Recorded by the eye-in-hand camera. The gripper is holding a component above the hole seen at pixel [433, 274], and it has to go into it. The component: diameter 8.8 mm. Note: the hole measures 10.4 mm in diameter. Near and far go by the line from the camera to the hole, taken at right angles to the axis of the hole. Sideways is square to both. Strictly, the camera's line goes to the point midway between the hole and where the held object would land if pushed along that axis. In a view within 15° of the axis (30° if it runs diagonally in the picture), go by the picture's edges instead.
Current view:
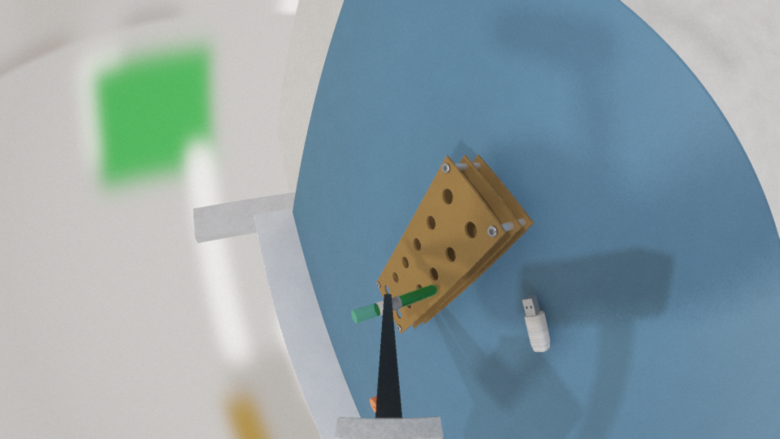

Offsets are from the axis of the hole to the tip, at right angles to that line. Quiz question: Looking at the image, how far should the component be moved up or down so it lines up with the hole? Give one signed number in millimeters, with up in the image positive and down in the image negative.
+10.6 mm

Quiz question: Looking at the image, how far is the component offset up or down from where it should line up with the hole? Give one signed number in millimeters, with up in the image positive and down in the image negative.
-10.6 mm

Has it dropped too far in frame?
Yes
